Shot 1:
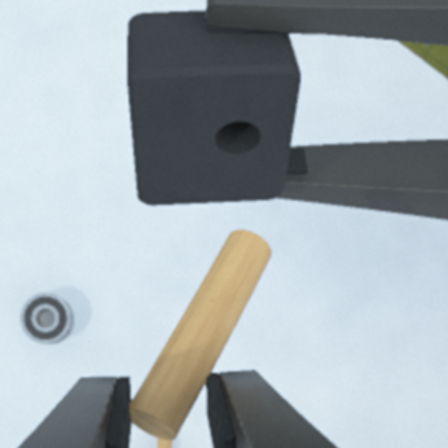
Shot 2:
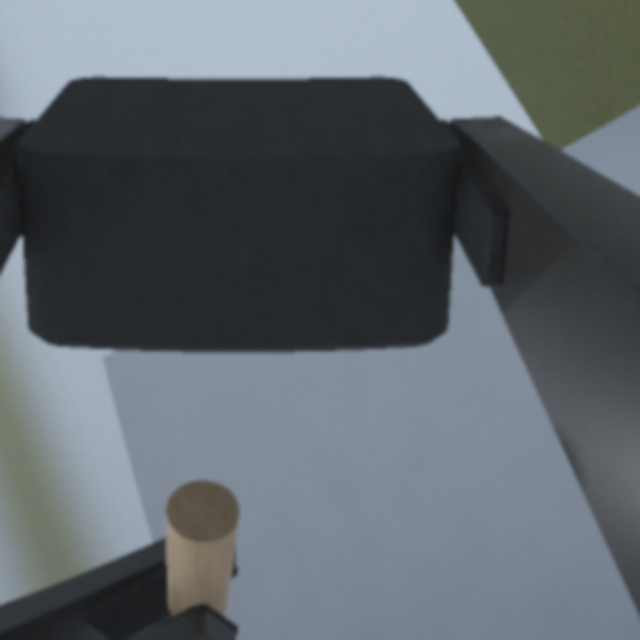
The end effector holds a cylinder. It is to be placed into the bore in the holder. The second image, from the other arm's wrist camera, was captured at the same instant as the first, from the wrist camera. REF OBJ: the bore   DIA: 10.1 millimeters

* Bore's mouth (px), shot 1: x=237, y=137
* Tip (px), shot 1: x=249, y=246
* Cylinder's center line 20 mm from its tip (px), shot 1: x=204, y=330
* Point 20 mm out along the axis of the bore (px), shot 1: x=249, y=209
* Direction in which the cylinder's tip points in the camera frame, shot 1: [0.47, -0.65, 0.60]
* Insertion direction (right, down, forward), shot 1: [-0.02, -0.76, 0.65]
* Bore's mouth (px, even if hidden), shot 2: x=218, y=305
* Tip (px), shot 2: x=203, y=510
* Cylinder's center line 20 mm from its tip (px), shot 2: x=199, y=563
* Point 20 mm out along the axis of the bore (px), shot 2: x=219, y=451
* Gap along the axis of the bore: 0.0303 m
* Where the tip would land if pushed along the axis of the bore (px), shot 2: x=199, y=300
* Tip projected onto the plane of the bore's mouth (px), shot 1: x=232, y=131
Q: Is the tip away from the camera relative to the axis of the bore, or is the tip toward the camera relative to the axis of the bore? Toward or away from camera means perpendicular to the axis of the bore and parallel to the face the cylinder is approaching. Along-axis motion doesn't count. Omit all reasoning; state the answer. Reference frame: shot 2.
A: Away
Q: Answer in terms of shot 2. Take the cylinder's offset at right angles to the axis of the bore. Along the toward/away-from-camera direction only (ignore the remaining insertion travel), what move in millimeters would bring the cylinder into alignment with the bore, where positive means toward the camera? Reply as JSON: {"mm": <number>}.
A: {"mm": 1.4}
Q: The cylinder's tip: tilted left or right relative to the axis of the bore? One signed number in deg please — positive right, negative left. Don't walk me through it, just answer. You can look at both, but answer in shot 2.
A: +2
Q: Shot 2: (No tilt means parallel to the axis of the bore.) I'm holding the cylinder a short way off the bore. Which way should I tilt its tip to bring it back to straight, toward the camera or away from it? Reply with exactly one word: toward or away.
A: away
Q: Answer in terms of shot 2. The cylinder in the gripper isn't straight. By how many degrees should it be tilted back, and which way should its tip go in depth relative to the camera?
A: 29°, tip away from the camera
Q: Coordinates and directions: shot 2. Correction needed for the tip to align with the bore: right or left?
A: Right
